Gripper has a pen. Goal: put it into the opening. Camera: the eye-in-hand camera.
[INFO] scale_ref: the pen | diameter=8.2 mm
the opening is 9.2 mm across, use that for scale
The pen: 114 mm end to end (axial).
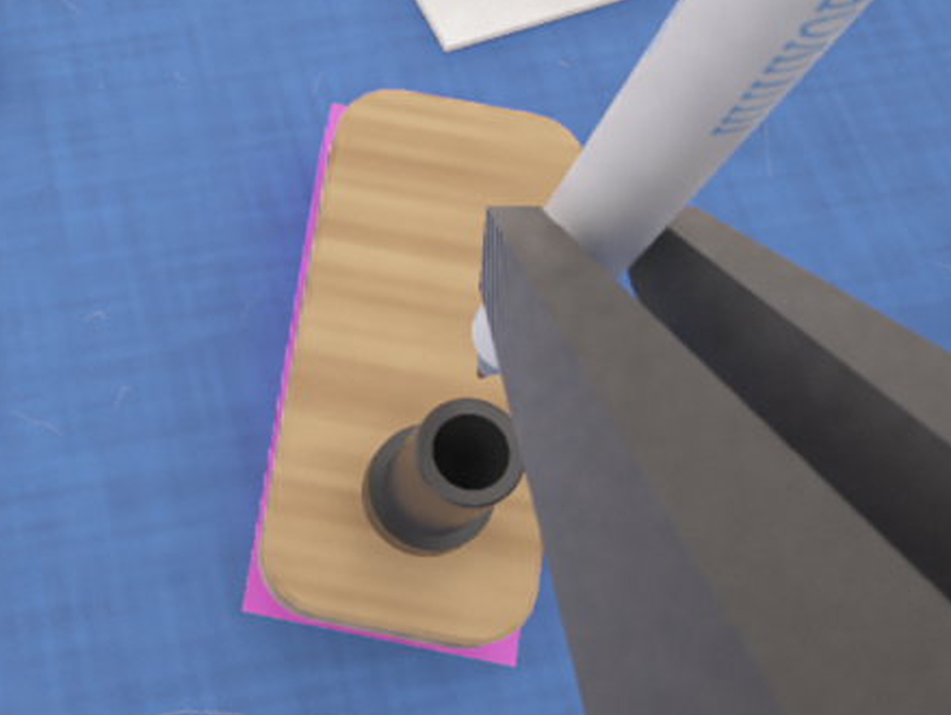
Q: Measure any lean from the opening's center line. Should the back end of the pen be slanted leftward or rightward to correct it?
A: It should be slanted rightward.
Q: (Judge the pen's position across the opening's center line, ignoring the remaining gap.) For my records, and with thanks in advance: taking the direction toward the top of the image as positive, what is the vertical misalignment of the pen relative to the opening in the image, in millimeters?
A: +7.1 mm
